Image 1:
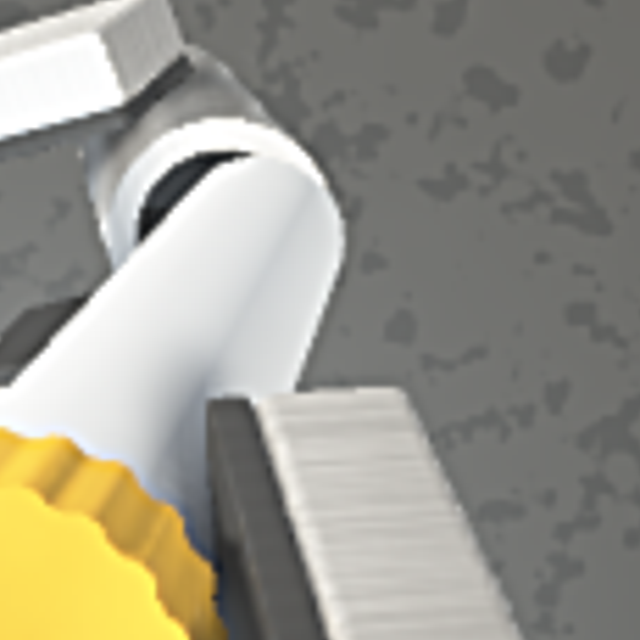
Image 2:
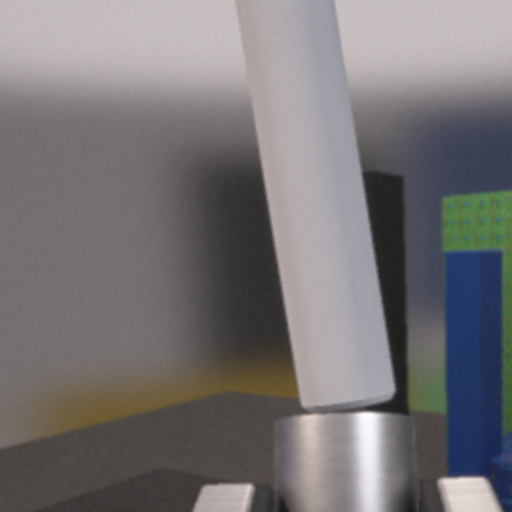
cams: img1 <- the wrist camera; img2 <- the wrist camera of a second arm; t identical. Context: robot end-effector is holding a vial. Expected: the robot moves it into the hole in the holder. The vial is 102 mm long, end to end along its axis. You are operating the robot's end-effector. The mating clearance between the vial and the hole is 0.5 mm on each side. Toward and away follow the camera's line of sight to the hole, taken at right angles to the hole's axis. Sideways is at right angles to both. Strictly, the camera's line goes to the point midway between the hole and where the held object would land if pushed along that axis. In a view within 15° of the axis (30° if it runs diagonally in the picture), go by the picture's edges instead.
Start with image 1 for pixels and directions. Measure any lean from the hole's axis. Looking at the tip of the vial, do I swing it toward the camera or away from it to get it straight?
Toward
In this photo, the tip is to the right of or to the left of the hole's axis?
right
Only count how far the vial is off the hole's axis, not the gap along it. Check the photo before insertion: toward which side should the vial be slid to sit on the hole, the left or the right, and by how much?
The left, 3.0 mm
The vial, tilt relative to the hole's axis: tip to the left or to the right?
right
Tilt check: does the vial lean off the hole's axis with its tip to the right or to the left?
right
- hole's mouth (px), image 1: (221, 233)
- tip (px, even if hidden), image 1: (262, 236)
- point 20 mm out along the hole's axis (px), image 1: (253, 289)
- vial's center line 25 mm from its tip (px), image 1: (226, 294)
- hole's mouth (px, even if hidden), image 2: (344, 421)
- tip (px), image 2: (349, 404)
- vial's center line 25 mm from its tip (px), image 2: (323, 240)
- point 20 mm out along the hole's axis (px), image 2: (341, 289)
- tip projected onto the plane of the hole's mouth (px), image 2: (349, 423)
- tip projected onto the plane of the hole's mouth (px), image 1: (257, 228)
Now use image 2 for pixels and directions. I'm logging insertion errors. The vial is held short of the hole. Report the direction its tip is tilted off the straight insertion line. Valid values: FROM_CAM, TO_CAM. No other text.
FROM_CAM
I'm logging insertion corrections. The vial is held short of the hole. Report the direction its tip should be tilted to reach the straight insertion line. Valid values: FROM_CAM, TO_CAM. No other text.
TO_CAM
